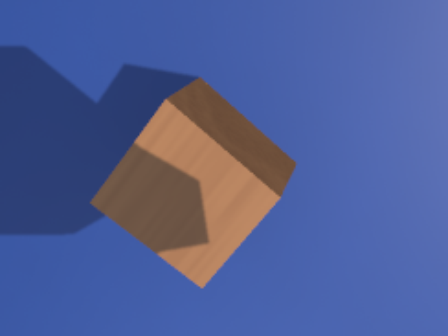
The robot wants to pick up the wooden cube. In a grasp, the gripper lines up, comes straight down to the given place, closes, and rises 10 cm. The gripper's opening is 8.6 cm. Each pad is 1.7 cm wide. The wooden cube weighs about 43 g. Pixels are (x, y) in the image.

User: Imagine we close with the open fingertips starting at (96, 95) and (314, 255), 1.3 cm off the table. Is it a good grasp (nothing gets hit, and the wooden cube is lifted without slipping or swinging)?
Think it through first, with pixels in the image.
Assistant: Way in: clear.
The fingers overlap it by 2.8 cm from their tips.
Width at the pads: 4.2 cm
Once gripped, the pads press on it head-on.
Weight: about 43 g
Center of mass: (201, 181), 0.1 cm horizontally from the middle of where it's gripped
The pads can hold that.
Answer: Yes.
